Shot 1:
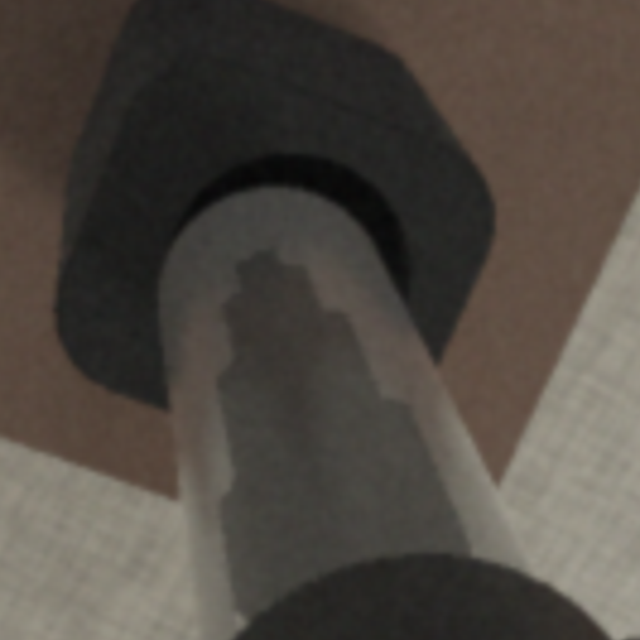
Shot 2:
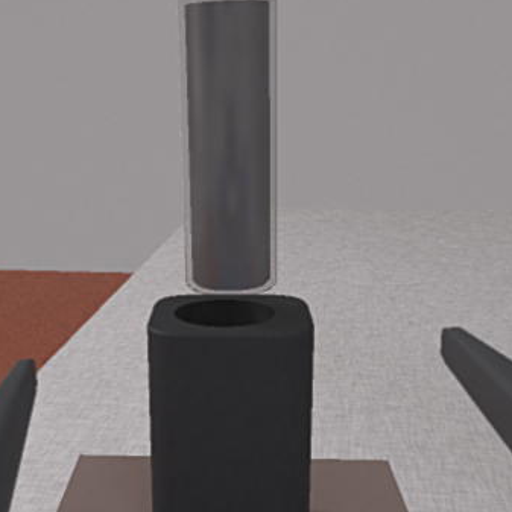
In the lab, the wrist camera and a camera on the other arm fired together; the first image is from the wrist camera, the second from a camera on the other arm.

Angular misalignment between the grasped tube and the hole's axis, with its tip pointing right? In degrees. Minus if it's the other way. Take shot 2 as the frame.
0.8
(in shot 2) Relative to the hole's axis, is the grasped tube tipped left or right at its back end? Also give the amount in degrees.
Left, 0.8 deg
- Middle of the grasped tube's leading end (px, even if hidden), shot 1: (271,297)
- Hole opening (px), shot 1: (288,275)
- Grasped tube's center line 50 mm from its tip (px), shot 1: (326,480)
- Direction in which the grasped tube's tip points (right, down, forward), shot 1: [-0.04, -0.36, 0.93]
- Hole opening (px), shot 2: (224,312)
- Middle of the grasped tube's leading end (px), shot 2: (231,285)
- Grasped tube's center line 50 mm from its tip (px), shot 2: (227,57)
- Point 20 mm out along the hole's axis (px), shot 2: (223,226)
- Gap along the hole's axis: 6 mm
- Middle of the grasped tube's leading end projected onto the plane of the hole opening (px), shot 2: (231,310)
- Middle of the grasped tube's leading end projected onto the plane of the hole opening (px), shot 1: (267,280)
